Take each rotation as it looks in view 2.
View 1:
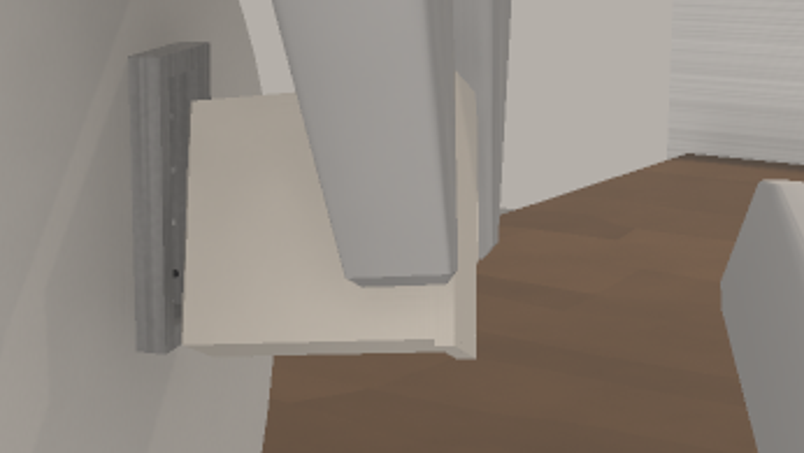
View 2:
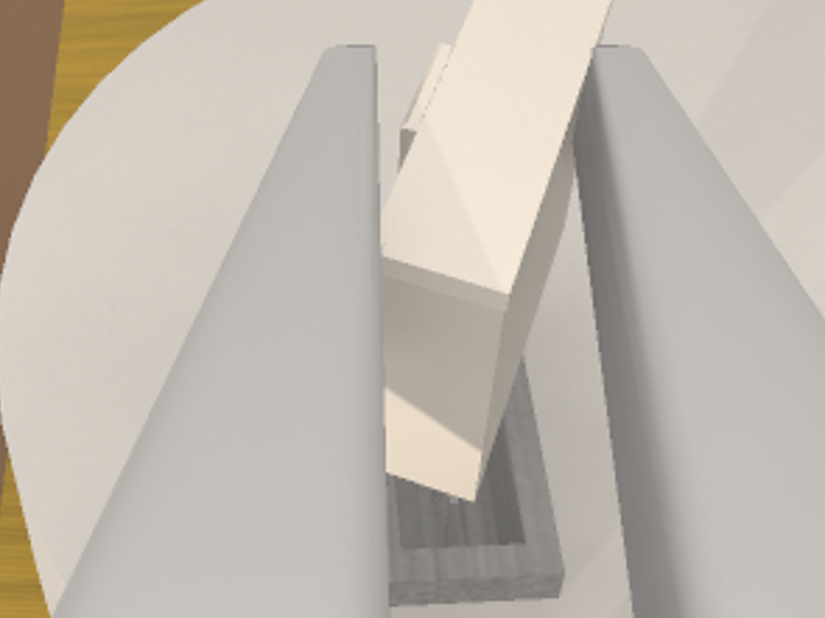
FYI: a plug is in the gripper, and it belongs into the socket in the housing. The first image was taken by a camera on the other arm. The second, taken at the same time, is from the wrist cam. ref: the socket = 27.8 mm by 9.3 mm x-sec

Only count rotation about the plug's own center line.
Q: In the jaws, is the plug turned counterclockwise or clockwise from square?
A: Clockwise
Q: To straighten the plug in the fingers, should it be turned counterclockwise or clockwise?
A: Counterclockwise
